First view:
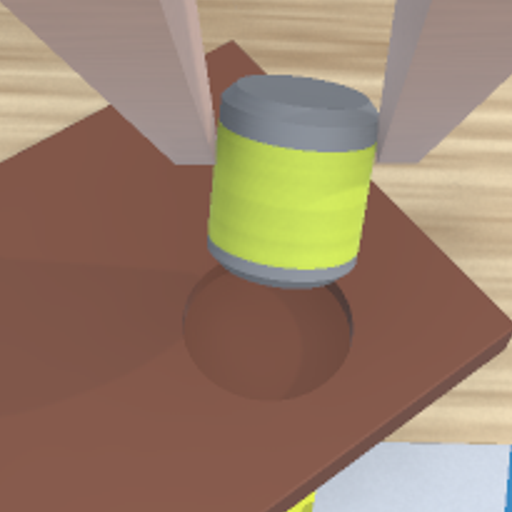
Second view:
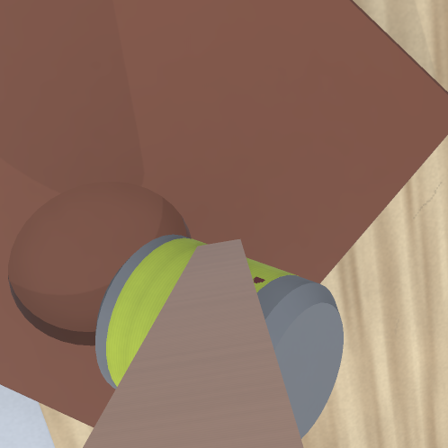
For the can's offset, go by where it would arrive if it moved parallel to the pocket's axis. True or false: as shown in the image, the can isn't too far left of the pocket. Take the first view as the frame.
True

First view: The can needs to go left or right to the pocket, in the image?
Left

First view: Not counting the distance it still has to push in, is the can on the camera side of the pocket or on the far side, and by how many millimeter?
On the far side, 3.8 mm.

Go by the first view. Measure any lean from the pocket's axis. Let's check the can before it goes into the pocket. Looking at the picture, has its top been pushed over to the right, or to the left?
Right

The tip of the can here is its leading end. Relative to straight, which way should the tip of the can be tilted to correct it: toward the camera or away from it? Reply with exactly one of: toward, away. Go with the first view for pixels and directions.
away

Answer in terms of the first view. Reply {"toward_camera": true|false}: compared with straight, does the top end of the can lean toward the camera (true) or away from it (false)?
{"toward_camera": false}
